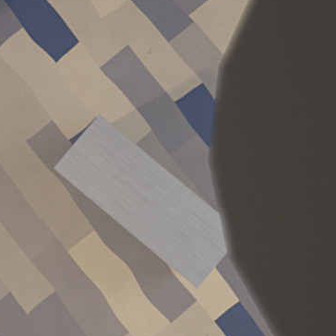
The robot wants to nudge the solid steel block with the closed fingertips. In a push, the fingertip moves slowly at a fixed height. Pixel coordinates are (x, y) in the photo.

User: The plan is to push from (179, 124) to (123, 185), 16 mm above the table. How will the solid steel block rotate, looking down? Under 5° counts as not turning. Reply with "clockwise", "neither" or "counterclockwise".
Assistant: counterclockwise
